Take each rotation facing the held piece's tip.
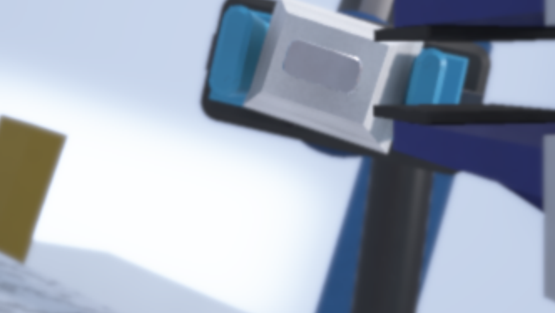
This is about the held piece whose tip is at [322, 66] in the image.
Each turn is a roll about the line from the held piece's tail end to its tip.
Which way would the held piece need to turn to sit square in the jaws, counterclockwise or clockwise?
Counterclockwise
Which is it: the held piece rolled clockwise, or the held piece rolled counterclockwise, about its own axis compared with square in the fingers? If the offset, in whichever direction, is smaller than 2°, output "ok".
Clockwise
